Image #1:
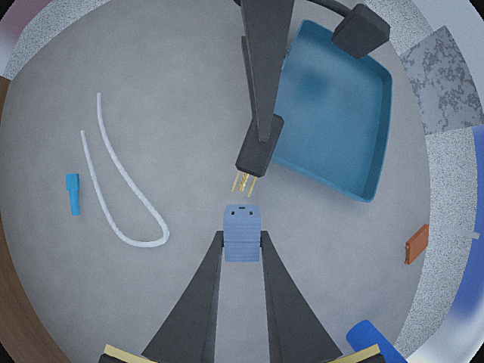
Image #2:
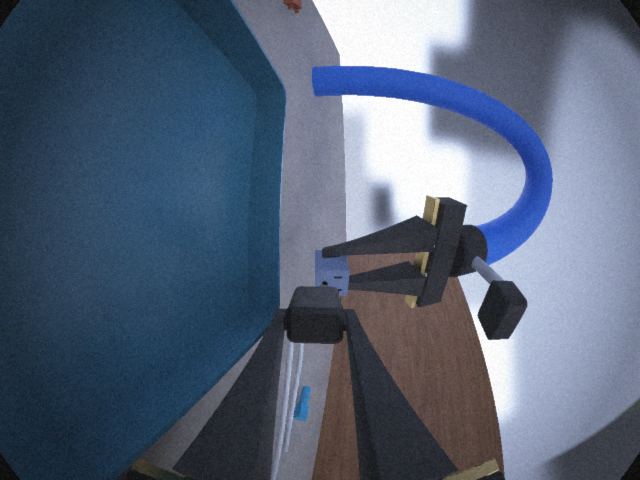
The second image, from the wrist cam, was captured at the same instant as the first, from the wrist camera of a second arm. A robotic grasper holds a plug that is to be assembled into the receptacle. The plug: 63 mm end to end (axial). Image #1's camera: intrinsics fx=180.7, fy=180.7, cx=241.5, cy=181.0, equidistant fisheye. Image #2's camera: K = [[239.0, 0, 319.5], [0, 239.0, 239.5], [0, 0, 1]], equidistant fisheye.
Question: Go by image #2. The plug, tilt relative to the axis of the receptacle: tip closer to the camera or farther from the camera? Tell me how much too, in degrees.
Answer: Farther, 20°
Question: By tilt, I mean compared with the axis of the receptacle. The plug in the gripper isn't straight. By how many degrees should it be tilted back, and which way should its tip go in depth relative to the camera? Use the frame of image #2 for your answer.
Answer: 20°, tip toward the camera
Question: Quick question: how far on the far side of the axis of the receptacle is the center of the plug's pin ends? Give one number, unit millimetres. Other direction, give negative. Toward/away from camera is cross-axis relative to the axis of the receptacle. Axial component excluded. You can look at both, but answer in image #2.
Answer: 0.8
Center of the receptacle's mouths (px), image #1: (242, 210)
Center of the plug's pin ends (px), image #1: (240, 192)
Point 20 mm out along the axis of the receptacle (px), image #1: (242, 183)
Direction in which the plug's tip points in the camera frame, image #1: [-0.35, 0.92, 0.16]
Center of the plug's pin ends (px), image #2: (317, 293)
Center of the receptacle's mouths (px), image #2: (331, 283)
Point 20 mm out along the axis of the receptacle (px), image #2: (333, 299)
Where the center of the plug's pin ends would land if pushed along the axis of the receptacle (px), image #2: (317, 285)
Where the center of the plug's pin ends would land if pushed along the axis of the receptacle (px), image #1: (240, 205)
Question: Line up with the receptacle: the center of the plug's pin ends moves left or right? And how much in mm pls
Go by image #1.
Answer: Right, 1.4 mm
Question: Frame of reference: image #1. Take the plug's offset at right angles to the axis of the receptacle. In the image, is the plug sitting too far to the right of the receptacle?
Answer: No
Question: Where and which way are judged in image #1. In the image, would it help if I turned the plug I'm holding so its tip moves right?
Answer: Yes
